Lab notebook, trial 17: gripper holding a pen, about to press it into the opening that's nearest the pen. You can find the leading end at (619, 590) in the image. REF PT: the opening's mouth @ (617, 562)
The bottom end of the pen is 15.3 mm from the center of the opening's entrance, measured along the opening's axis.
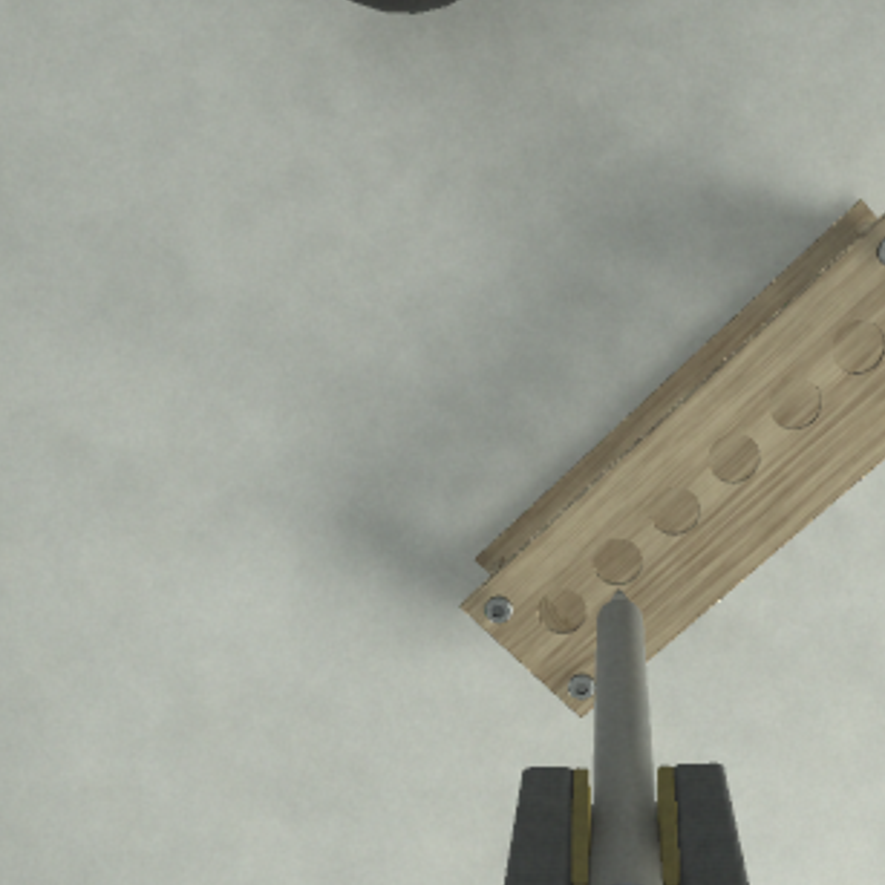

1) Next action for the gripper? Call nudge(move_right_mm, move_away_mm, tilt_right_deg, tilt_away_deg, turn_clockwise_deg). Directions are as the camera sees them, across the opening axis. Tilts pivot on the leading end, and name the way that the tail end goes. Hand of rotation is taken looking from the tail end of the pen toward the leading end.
nudge(-0.1, 0.4, 0, 0, 0)
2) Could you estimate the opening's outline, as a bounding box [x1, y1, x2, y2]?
[592, 538, 642, 585]
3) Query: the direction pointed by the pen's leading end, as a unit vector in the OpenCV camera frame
[-0.01, -0.34, 0.94]
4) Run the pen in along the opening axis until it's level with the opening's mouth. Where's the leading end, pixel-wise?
(618, 560)
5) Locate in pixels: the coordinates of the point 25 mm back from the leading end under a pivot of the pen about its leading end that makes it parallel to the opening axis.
(621, 652)
